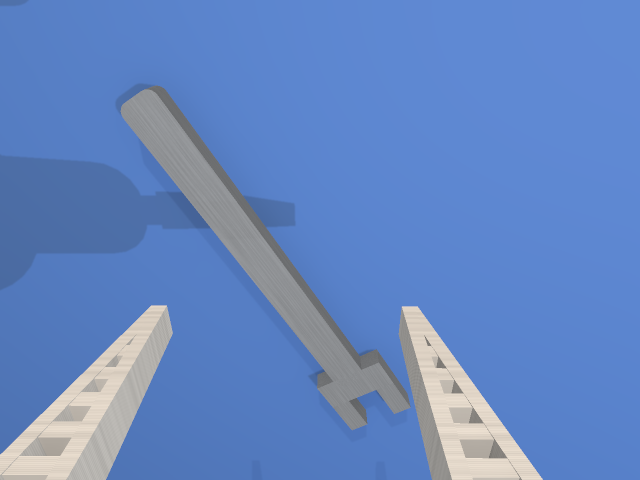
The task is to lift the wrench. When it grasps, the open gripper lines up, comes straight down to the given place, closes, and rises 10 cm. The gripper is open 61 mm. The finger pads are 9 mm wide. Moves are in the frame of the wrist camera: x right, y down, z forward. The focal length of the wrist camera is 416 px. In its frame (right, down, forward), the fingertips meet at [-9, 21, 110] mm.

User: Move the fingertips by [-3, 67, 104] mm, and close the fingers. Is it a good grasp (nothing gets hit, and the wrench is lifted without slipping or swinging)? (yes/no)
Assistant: no

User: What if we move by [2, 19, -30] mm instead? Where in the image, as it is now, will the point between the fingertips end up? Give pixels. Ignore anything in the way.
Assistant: [279, 447]

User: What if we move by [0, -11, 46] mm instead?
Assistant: [295, 266]

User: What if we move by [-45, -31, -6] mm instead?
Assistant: [102, 201]

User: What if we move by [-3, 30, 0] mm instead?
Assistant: [272, 435]
